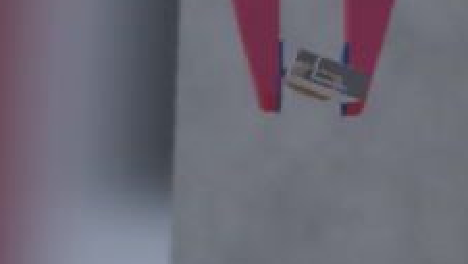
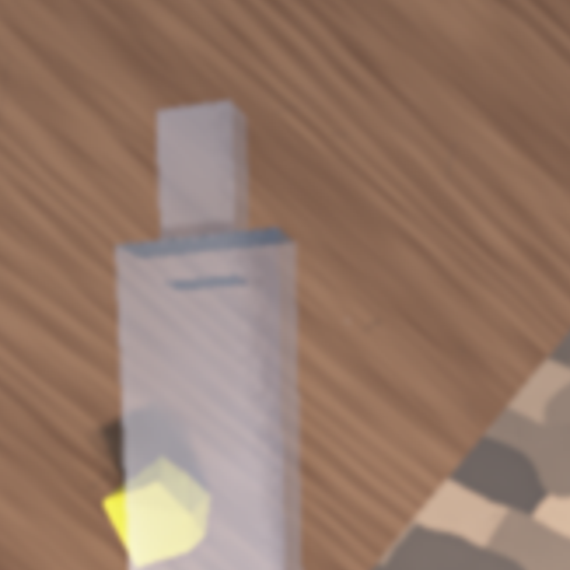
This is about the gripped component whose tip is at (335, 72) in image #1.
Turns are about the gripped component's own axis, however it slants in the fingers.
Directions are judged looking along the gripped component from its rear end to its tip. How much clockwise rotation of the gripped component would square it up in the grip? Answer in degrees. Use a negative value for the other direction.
18.6
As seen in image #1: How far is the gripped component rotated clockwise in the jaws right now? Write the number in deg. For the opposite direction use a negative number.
18.6
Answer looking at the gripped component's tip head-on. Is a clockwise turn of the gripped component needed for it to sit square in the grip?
No
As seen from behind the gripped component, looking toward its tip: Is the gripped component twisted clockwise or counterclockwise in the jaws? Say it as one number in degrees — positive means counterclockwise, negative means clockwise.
18.6
